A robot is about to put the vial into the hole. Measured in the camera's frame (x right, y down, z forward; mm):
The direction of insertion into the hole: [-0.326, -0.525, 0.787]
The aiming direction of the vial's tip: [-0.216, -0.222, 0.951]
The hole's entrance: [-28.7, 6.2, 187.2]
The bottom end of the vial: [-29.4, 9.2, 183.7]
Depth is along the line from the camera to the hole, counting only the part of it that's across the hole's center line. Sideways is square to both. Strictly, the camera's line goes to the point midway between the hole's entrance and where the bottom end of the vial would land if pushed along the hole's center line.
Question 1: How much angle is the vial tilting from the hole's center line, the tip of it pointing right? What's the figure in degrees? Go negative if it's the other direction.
1
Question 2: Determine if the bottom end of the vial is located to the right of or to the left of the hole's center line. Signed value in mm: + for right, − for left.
-2.3
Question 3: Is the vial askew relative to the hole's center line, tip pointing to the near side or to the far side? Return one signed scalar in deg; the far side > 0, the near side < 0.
21
